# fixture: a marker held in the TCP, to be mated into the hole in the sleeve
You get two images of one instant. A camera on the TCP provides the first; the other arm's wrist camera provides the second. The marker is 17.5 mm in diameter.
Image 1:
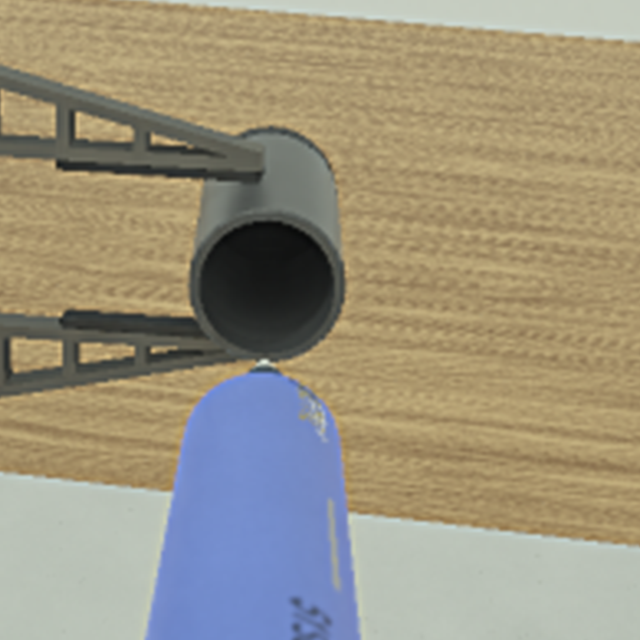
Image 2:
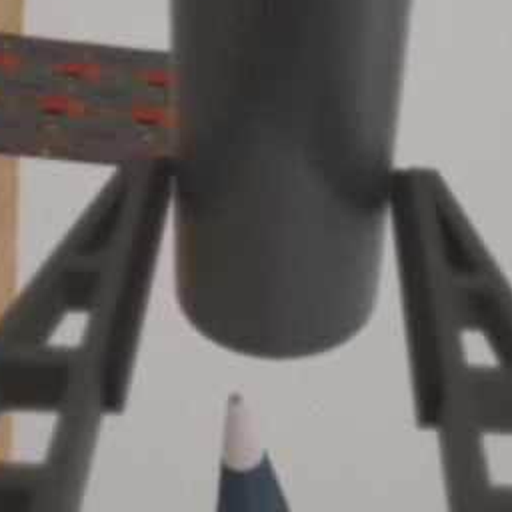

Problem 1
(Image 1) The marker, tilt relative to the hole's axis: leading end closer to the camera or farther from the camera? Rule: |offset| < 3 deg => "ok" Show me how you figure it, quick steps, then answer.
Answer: If it were straight, the marker would be seen about 21° from end-on
It's seen about 14° from end-on
Its rear end leans 21 - 14 = 7° closer to the camera, so its leading end points farther from the camera
=> farther

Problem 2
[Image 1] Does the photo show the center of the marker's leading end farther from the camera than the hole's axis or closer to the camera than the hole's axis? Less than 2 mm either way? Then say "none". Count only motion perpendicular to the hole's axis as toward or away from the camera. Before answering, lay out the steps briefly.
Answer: Image 1: leading end at [264, 366], hole at [266, 288]
Image 2: leading end at [235, 399], hole at [276, 283]
Let g be the gap along the axis, d the offset away from image 1's camera, and s the offset to the right in image 1
s ≈ 0.1 mm
In image 1 it looks 9.9 mm out along the axis: 0.32 g + 0.95 d = 9.9
In image 2 it looks 13.4 mm out along the axis: 0.72 g - 0.69 s = 13.4
Solving: g = 18.7 mm, d = 4.1 mm
=> farther
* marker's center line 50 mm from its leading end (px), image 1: [259, 486]
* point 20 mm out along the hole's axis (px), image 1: [265, 338]
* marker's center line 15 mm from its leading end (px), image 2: [247, 481]
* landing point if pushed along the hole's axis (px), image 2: [237, 280]
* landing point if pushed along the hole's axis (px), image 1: [266, 318]

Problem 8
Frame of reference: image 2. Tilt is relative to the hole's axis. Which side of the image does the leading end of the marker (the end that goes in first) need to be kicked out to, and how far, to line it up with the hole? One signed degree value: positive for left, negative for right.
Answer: -7°
